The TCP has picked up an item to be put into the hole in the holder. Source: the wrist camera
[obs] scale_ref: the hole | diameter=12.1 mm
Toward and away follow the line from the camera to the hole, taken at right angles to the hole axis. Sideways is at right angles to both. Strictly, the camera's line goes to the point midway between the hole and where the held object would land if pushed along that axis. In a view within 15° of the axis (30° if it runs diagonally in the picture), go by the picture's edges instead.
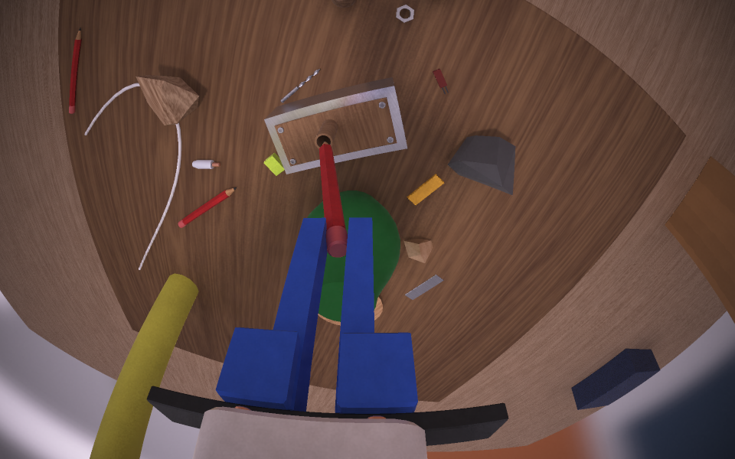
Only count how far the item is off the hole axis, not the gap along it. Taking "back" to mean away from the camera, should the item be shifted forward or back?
back
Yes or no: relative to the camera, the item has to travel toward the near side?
No
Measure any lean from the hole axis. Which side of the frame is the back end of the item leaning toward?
Right
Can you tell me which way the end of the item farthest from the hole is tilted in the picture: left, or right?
Right
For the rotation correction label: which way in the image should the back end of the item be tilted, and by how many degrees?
Left, 10.4°
